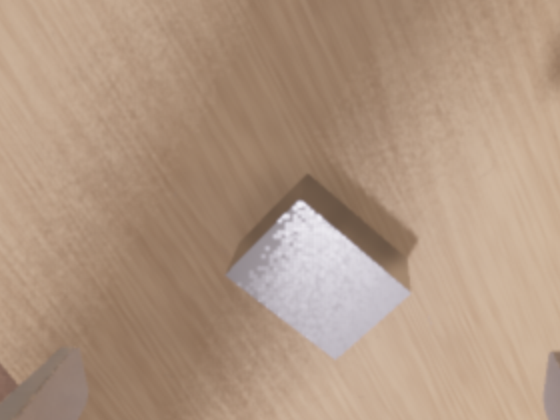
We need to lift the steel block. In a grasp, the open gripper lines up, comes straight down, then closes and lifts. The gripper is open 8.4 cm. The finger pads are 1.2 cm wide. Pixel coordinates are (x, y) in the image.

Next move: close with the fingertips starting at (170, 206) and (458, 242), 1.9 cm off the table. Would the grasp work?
No.
